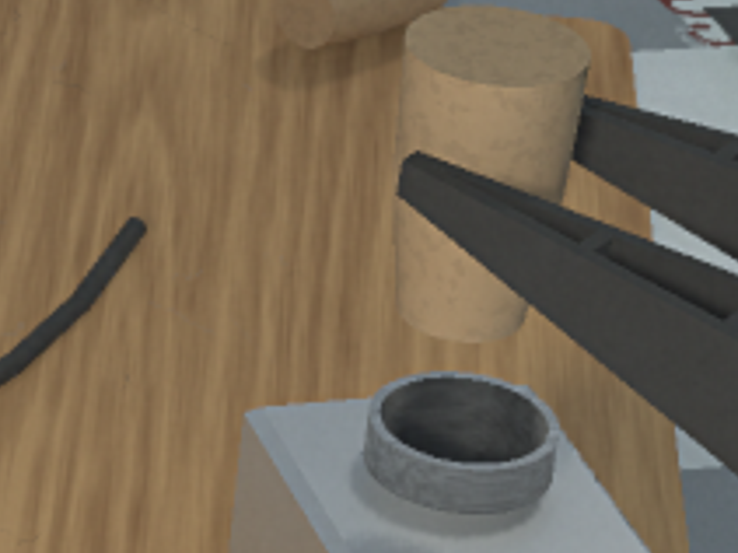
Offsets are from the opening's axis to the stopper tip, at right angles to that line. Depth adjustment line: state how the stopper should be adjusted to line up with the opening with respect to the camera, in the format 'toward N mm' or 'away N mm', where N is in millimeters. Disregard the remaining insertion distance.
away 5.2 mm

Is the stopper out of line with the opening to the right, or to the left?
left

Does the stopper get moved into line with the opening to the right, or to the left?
right

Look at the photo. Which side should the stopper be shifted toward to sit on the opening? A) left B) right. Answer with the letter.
B
